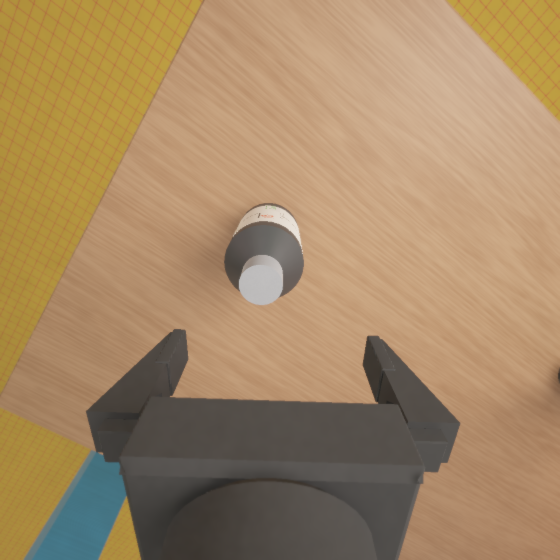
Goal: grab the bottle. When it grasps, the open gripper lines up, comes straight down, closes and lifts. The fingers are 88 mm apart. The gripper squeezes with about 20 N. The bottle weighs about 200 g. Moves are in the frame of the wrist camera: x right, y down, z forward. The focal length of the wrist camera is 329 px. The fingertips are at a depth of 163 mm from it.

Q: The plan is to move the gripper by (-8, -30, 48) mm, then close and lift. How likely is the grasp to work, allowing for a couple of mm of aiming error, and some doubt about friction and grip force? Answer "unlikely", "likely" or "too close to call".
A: too close to call

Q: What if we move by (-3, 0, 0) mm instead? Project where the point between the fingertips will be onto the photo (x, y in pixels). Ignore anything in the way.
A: (270, 347)

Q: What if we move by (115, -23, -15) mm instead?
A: (531, 304)

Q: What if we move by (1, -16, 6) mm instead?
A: (278, 313)

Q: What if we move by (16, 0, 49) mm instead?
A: (301, 332)

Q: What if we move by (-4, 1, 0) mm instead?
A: (268, 350)

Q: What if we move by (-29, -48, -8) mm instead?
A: (214, 250)

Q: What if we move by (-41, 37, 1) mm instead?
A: (195, 420)

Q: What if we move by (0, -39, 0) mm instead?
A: (276, 269)
